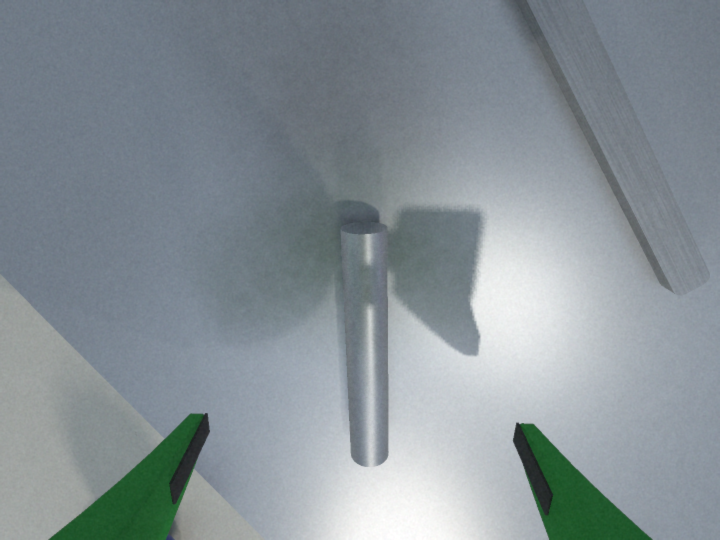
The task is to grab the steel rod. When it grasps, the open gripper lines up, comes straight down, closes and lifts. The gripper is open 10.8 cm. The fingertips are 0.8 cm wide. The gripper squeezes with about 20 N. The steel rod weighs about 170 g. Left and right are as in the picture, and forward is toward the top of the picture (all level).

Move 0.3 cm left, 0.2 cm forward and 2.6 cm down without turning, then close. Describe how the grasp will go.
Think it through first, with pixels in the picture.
Open fingertips: (222, 374) and (486, 382)
Their height above the table: 0.7 cm
Way in: clear.
The fingers overlap it by 0.9 cm from their tips.
Width at the pads: 1.6 cm
Once gripped, the pads press on it head-on.
Weight: about 170 g
Center of mass: (367, 351), 1.3 cm horizontally from the middle of where it's gripped
The pads can hold that.
Answer: It's held firmly, and lifts cleanly.
